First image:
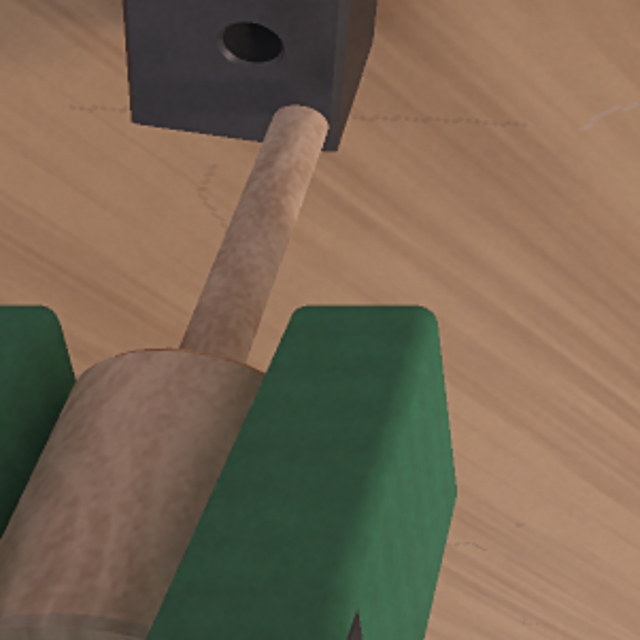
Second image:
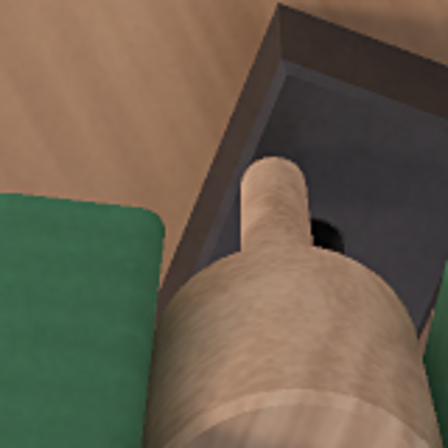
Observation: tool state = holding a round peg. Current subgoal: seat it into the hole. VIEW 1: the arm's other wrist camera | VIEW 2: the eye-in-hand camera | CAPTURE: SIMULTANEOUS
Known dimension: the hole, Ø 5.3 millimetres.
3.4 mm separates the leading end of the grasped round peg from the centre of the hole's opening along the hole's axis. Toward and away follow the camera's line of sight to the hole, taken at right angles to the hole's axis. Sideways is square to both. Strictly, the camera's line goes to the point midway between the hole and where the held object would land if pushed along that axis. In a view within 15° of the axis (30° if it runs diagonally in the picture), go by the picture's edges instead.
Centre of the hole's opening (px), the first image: x=250, y=45
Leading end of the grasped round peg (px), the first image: x=300, y=123
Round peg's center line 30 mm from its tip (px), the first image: x=172, y=462
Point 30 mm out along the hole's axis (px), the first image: x=108, y=362
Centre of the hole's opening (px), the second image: x=312, y=252
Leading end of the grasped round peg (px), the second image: x=273, y=187
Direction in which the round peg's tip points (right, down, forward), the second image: [-0.03, -0.26, 0.97]
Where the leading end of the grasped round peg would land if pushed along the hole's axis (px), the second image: x=272, y=169
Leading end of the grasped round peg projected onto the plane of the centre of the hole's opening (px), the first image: x=311, y=95

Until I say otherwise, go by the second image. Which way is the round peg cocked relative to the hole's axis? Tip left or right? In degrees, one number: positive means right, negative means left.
-0.6

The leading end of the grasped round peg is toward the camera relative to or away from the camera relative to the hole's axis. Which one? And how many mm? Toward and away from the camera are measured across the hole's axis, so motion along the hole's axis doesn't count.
Toward, 7 mm

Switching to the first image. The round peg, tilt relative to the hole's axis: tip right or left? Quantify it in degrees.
Right, 0.4°

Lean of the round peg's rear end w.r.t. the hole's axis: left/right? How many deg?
Left, 0.4°

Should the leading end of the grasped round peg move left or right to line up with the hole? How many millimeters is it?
Left, 7 mm

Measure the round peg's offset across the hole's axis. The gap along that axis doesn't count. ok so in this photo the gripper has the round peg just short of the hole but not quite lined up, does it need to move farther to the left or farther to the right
farther to the left
